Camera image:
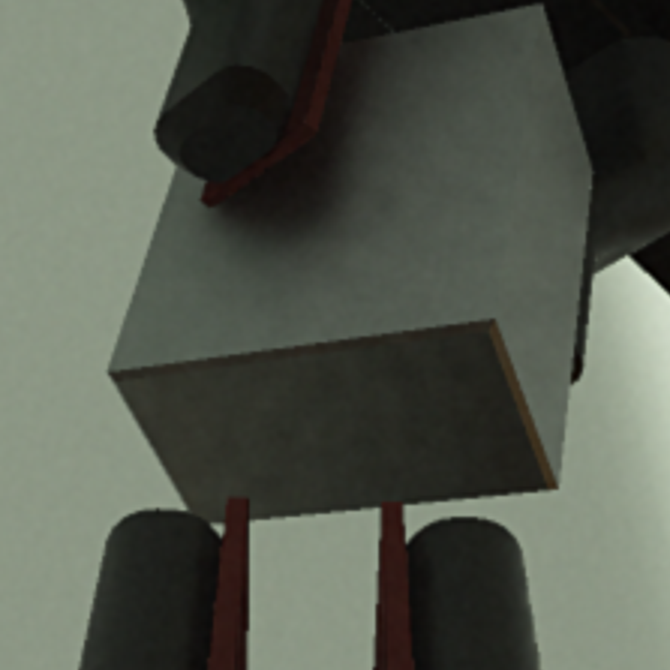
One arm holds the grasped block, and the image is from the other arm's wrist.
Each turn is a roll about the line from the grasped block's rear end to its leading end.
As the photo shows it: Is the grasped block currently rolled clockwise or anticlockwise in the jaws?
clockwise
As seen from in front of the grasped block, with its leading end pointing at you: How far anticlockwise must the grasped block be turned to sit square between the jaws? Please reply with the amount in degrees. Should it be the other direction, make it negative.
+26
